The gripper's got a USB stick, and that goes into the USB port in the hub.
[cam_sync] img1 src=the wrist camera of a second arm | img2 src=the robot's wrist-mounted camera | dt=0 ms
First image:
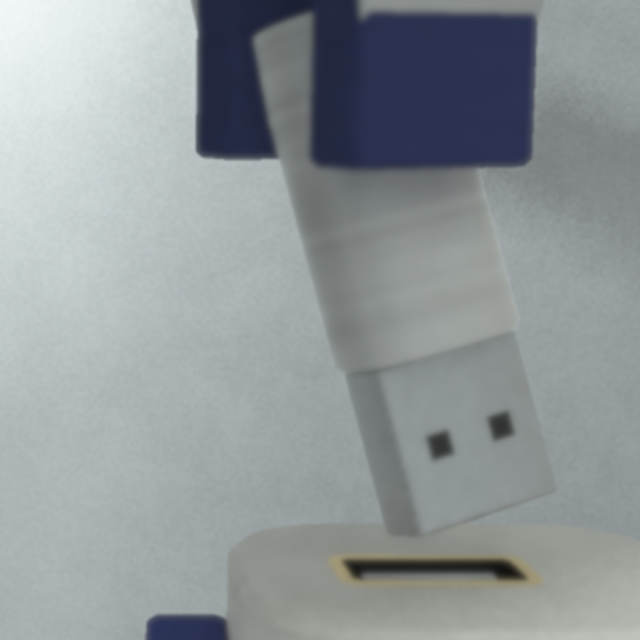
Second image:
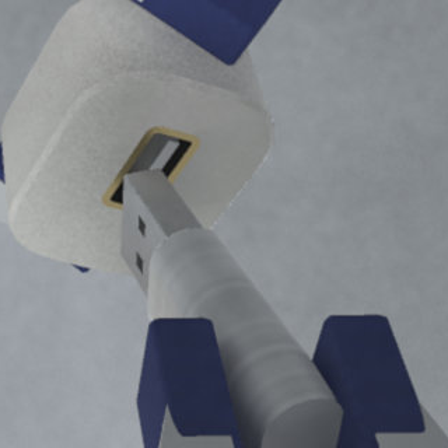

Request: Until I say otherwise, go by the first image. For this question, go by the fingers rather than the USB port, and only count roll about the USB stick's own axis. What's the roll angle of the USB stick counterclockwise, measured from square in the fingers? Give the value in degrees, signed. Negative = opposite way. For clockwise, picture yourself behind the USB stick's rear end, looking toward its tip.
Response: +1

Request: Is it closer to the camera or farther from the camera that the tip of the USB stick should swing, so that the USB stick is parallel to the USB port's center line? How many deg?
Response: 5 deg farther

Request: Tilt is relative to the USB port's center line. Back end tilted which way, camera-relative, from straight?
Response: Away from the camera.

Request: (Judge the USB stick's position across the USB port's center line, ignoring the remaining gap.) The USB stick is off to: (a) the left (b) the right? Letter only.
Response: b

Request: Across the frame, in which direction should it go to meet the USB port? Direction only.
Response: left

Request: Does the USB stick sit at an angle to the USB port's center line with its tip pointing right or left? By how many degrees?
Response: 16 deg right

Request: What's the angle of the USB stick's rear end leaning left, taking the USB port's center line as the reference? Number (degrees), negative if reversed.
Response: +16

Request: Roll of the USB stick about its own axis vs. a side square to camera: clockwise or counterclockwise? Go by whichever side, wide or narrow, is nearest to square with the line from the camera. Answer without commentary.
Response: counterclockwise

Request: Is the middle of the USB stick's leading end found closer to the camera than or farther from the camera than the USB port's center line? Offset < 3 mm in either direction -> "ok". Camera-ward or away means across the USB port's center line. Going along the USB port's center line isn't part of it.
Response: ok

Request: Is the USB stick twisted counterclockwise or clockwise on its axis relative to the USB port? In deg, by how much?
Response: 21 deg counterclockwise

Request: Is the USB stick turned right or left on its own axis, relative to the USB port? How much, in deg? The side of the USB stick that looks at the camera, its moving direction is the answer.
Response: 21 deg right
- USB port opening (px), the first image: (432, 570)
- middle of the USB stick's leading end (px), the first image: (472, 513)
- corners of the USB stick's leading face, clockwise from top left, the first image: (385, 535), (519, 490), (559, 491), (421, 538)
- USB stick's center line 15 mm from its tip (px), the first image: (418, 310)
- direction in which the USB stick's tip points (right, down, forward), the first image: [0.25, 0.97, -0.04]
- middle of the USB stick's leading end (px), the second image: (139, 211)
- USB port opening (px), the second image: (149, 171)
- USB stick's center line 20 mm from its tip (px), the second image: (215, 326)
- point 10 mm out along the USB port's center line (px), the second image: (163, 235)
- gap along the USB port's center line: 4.5 mm
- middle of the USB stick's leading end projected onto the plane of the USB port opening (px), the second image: (133, 183)
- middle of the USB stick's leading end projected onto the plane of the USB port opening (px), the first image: (470, 574)
